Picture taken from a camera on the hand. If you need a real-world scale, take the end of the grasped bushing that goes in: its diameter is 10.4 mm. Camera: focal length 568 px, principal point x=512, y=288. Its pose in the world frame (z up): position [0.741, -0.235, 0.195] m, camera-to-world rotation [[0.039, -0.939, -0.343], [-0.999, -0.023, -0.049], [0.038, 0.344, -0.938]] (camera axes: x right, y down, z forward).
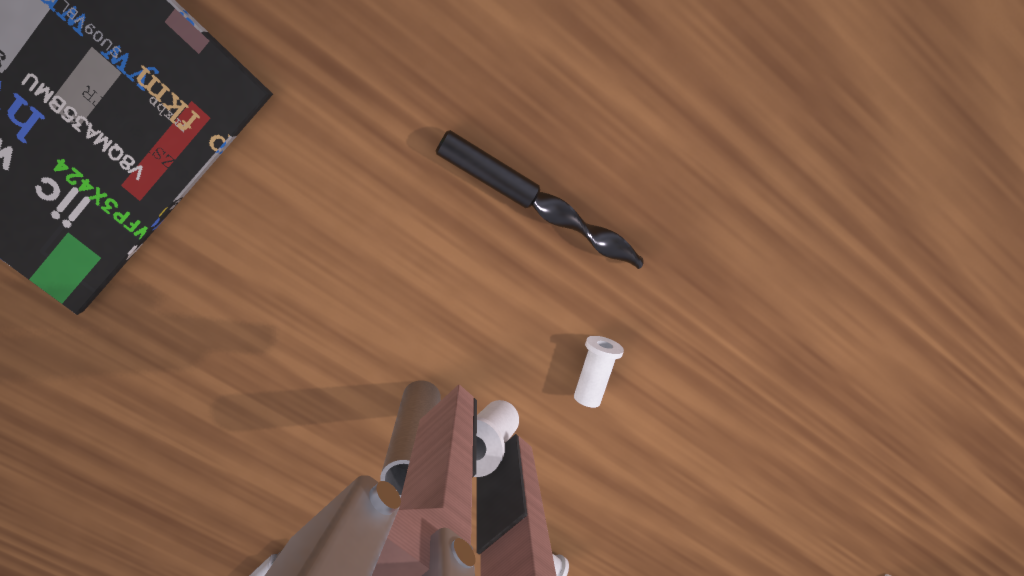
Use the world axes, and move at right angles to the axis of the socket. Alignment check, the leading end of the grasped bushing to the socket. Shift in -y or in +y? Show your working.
Move right ≈ -26.3 mm, along [-0.09, -1.00, 0.00]
Move away from the camera ≈ 31.4 mm, along [-1.00, 0.09, 0.00]
y: -26.3 × -1.0 + 31.4 × 0.09 = 29.1 mm
=> +y
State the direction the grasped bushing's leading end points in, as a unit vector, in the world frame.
[-0.25, -0.29, -0.92]
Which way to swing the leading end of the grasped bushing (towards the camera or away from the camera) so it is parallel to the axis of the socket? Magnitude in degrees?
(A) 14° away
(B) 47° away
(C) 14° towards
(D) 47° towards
C
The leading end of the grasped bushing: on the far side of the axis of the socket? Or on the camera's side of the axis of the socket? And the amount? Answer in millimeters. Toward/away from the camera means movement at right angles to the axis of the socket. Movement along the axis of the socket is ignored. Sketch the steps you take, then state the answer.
Leading end at x=500, y=418, socket at x=404, y=479
Gap along the axis ≈ 10.0 mm
Pushed straight in, it lands at x=500, y=399
Its miss has a component of 87.9 px towards the camera
Scale that way ≈ 2.8 px/mm
Offset = 87.9 / 2.8 = 31.4 mm
=> Camera's side, 31.4 mm
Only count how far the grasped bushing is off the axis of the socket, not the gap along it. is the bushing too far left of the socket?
no
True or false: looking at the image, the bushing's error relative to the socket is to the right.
True
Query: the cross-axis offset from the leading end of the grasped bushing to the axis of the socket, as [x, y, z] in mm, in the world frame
[-29.0, 28.9, 0.0]
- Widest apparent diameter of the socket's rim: 39 px
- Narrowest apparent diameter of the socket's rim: 31 px
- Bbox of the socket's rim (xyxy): [384, 463, 423, 495]
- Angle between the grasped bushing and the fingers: 23°
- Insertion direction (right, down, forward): [-0.04, -0.34, 0.94]
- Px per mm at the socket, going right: 3.3
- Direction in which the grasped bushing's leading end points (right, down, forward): [0.25, -0.07, 0.97]
